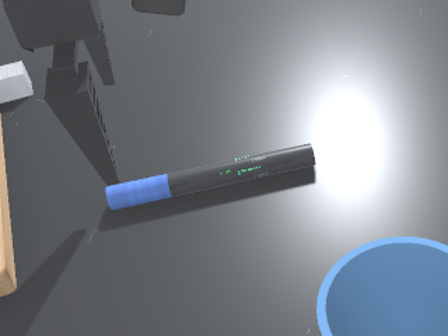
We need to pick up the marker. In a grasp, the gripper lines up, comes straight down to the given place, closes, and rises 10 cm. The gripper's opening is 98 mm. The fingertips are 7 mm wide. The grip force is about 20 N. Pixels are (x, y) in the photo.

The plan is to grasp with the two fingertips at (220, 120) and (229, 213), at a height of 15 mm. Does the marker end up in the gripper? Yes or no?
No
